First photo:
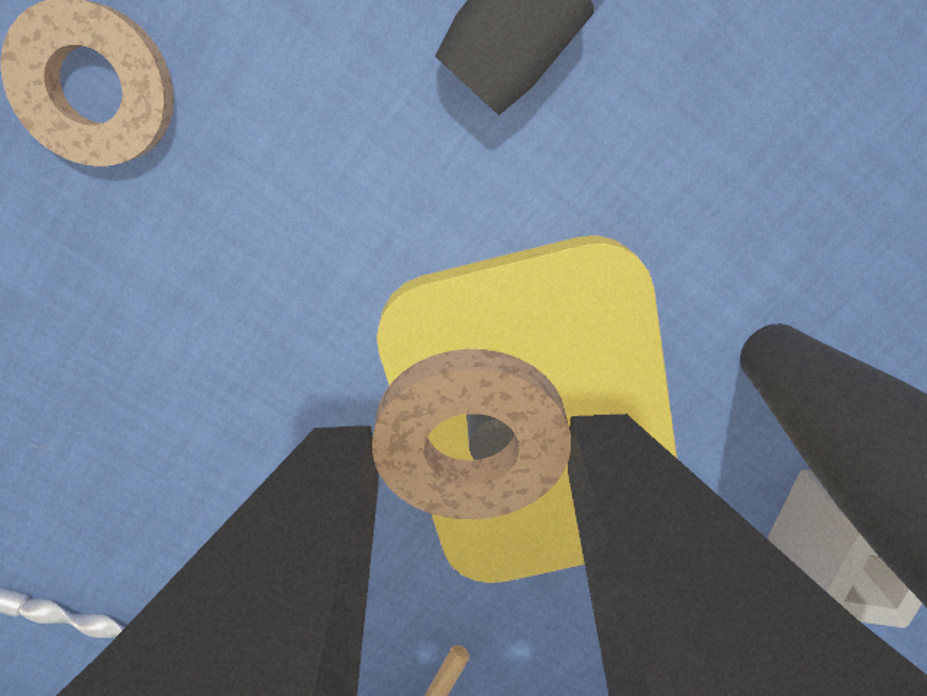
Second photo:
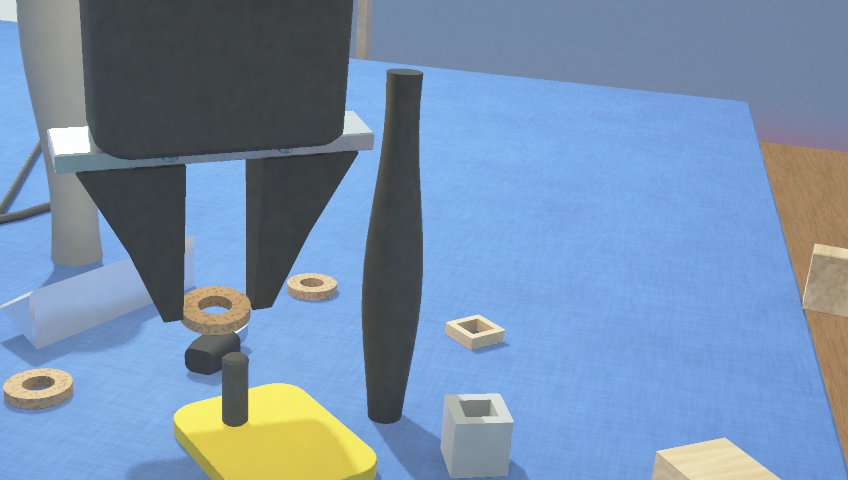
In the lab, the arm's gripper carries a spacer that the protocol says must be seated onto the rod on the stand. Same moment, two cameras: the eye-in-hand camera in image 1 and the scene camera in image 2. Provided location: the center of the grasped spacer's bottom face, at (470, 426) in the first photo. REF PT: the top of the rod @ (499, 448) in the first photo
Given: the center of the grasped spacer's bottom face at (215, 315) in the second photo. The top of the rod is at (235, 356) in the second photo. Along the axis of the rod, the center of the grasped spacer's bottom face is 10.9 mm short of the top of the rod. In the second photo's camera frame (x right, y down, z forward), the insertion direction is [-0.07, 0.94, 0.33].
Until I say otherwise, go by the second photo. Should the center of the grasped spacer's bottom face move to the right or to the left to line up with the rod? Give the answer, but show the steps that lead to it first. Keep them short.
Leading end at (215, 315), rod at (235, 356)
Gap along the axis ≈ 10.9 mm
Pushed straight on, it lands at (215, 345)
Its miss has a component of 20.0 px to the left
Scale that way ≈ 3.04 px/mm
Offset = 20.0 / 3.04 = 6.6 mm
Answer: right
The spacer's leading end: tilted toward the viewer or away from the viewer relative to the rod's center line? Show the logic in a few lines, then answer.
Leading end at (215, 315)
10 mm back along its center line: (215, 290)
If it were straight, that would be at (215, 288)
The difference has a component of 2.0 px toward the viewer
At about 1.16 px/mm, that's 2.0 / 1.16 = 1.7 mm
Its tail end leans asin(1.7 / 10) = 10° that way, so its leading end points away from the viewer
Answer: away
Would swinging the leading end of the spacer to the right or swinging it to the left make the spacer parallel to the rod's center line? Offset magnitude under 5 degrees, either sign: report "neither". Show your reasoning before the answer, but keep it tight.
Leading end at (215, 315)
10 mm back along its center line: (215, 290)
If it were straight, that would be at (215, 288)
The difference has a component of 0.4 px to the right
At about 3.09 px/mm, that's 0.4 / 3.09 = 0.1 mm
Its tail end leans asin(0.1 / 10) = 1° that way, so its leading end points to the left
Answer: neither
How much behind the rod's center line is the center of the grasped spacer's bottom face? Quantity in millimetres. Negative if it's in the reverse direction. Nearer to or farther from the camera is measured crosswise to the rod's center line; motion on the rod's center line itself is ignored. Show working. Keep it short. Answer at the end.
The second photo: leading end at (215, 315), rod at (235, 356)
The first photo: leading end at (470, 426), rod at (499, 448)
Let g be the gap along the axis, d the offset away from the second photo's camera, and s the offset to the right in the second photo
s ≈ -6.6 mm
In the second photo it looks 13.7 mm out along the axis: 0.9 g + 0.44 d = 13.7
In the first photo it looks -3.2 mm out along the axis: 0.54 g - 0.79 d + 0.29 s = -3.2
Solving: g = 10.8 mm, d = 9.0 mm
Answer: 9.0
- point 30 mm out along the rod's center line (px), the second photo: (235, 272)
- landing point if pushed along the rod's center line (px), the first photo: (467, 386)
